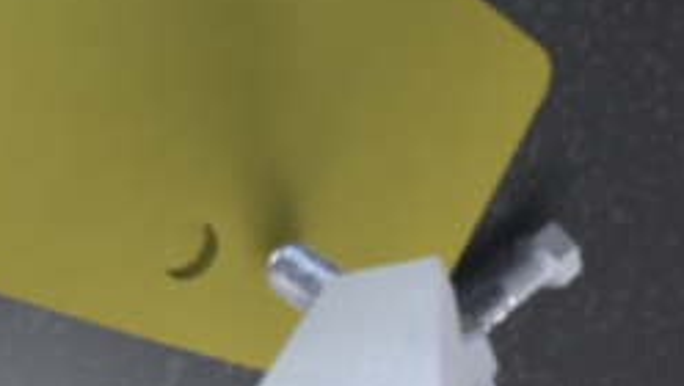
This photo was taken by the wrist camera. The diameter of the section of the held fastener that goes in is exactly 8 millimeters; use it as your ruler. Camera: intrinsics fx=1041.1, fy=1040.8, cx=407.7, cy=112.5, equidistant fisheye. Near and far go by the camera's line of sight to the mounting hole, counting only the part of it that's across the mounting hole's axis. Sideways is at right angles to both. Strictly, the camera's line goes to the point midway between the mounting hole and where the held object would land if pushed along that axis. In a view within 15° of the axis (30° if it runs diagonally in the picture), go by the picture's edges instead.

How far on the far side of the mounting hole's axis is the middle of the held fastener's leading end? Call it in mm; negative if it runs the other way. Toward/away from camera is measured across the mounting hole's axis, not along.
13.8

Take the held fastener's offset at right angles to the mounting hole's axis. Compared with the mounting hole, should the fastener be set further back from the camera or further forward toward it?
Further forward

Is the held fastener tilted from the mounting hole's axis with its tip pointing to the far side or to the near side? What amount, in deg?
Far side, 1 degree

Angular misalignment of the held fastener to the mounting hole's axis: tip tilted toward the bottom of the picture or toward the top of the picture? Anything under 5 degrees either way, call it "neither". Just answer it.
neither

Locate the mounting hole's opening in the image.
x=190, y=251

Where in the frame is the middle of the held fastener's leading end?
x=288, y=267

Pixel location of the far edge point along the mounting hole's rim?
x=210, y=265

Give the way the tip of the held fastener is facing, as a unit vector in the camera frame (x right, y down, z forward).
[-0.65, -0.29, 0.70]

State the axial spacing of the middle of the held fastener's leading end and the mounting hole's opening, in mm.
2.3 mm

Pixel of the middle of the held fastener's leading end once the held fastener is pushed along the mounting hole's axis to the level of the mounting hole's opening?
x=279, y=260

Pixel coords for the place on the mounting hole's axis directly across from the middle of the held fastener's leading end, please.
x=199, y=258

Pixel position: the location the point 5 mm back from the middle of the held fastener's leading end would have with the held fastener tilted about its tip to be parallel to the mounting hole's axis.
x=309, y=282
